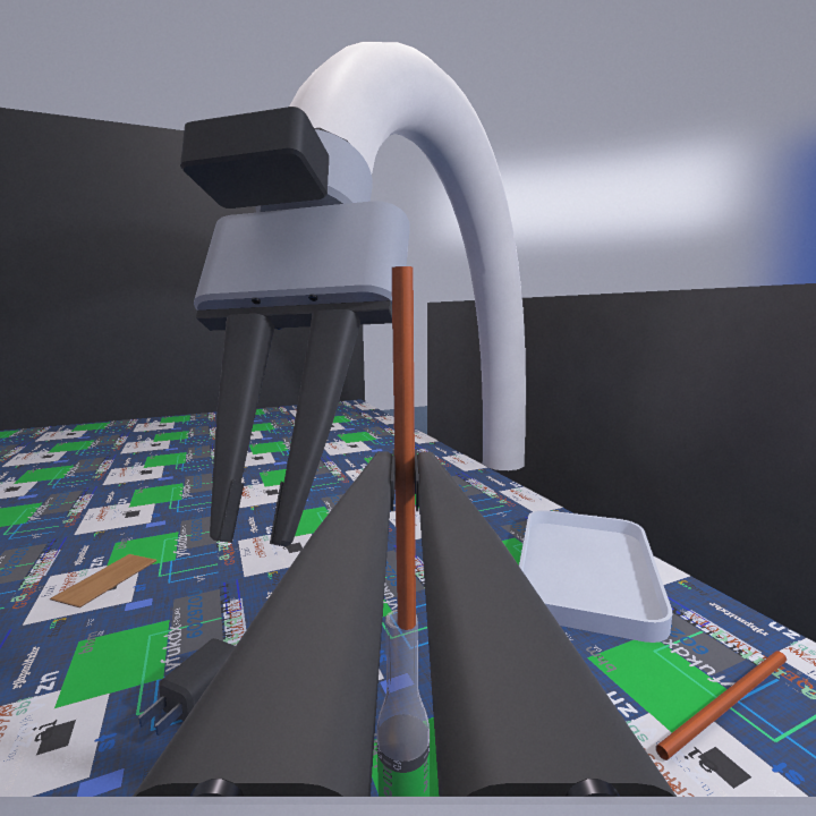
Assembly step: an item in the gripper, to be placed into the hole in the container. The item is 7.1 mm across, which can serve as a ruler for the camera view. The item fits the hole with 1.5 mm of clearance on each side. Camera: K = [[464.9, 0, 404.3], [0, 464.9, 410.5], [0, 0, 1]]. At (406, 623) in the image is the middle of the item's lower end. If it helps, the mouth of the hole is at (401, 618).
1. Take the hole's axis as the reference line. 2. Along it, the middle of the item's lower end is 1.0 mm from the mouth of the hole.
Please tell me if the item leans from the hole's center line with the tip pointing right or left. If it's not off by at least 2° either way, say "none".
none
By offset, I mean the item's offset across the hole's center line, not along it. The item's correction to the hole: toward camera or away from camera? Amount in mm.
Away from camera, 5 mm.
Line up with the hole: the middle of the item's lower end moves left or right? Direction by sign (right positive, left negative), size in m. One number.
-0.002
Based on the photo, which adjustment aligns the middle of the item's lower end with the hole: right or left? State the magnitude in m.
left, 0.002 m
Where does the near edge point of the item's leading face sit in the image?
(406, 629)
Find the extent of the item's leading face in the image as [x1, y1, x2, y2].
[397, 617, 415, 629]
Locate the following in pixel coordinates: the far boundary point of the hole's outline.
(401, 610)
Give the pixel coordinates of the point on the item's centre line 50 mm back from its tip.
(405, 500)
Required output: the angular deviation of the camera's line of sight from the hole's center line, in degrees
54°
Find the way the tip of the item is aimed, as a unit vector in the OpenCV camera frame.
[0.01, 0.98, 0.21]
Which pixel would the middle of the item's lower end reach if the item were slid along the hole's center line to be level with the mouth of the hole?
(406, 626)
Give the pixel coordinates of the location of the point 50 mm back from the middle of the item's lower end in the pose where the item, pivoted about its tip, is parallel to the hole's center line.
(405, 500)
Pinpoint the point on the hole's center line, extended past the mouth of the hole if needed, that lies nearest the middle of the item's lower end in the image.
(401, 616)
